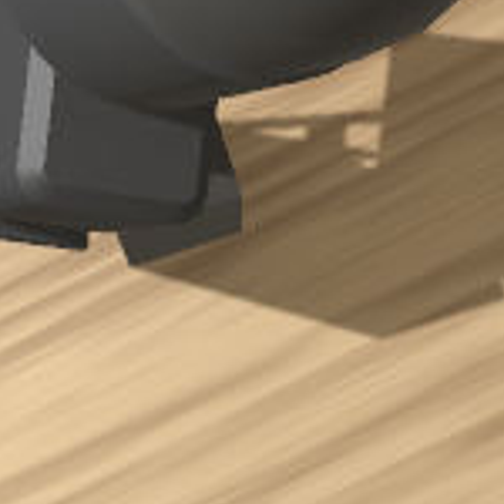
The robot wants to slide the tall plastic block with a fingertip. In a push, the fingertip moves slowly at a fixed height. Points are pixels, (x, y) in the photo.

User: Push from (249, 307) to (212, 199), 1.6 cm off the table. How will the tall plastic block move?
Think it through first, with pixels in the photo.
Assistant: In the photo, it goes mostly up.
The center of mass is at (166, 182). Projected to the push's height, it's at (169, 195).
The push's line passes right of the center of mass.
Pushing up, right of the center of mass, turns it counterclockwise.
Answer: It slides, and turns counterclockwise by about 30° (seen from above).
